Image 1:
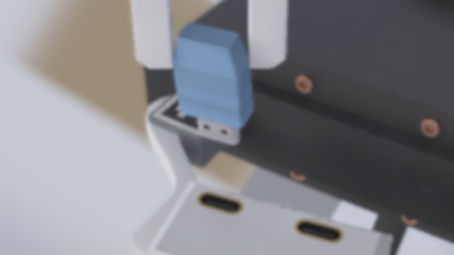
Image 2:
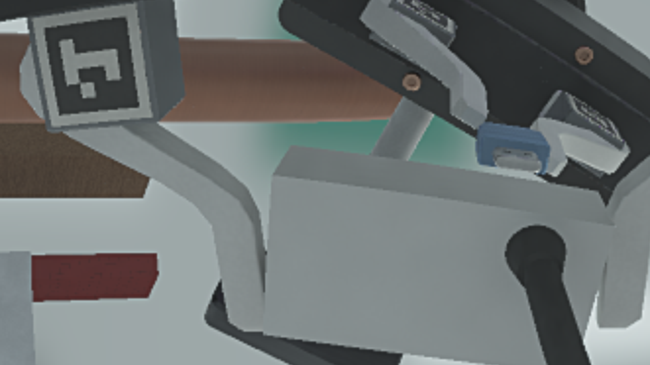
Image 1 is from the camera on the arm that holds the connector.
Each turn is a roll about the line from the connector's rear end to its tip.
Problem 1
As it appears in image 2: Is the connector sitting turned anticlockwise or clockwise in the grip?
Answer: Anticlockwise
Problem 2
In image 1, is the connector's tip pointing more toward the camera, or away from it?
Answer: Away
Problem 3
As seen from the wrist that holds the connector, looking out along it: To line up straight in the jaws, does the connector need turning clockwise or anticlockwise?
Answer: Anticlockwise
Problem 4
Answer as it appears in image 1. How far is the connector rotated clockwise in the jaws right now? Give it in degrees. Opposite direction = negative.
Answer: 23.7
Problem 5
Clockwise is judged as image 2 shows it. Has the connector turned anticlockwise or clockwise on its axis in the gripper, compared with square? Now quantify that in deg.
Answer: 23.7° anticlockwise
